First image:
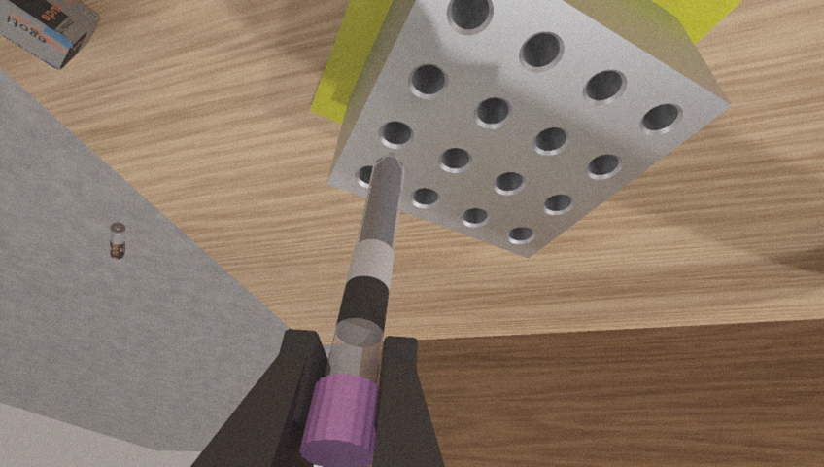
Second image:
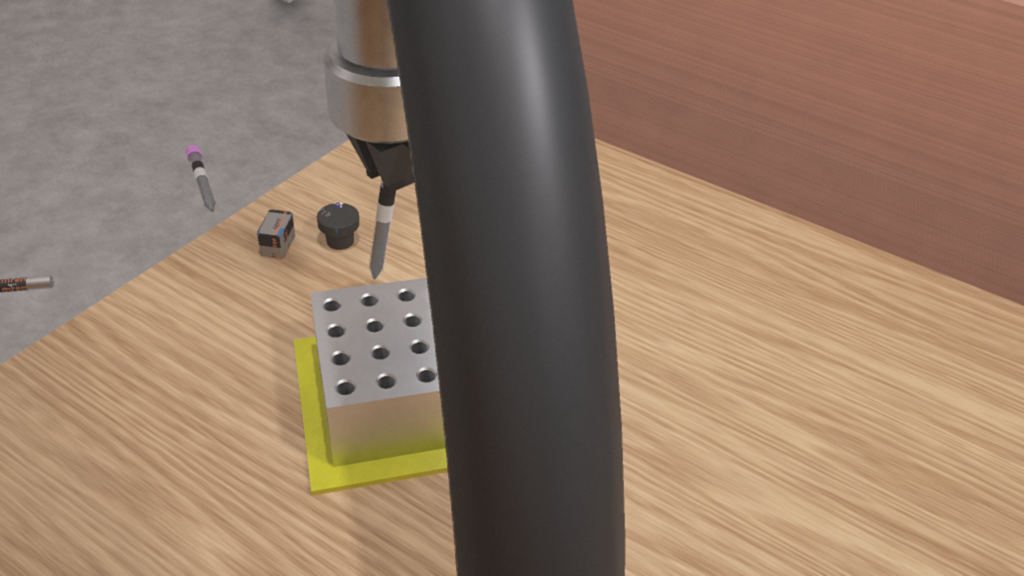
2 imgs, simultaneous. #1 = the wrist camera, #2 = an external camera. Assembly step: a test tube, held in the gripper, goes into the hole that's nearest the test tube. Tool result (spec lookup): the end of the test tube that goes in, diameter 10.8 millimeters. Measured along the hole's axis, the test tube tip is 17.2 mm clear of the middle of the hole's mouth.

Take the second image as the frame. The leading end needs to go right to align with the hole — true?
no
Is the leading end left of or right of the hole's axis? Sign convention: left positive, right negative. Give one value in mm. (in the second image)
-5
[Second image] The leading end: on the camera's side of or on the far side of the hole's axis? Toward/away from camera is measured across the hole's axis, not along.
far side
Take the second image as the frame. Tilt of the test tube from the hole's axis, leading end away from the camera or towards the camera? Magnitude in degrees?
6° towards
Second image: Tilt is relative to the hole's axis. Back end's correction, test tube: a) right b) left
b
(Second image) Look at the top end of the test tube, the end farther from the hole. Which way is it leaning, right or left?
Right
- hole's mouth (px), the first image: (396, 135)
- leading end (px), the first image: (391, 155)
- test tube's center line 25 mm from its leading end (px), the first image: (383, 197)
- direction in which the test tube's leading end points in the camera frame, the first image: [0.06, -0.66, 0.75]
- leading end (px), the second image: (374, 278)
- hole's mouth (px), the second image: (369, 299)
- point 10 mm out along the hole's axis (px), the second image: (368, 289)
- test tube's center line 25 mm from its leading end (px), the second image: (378, 249)
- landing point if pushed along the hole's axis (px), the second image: (375, 296)
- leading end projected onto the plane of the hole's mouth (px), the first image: (396, 124)
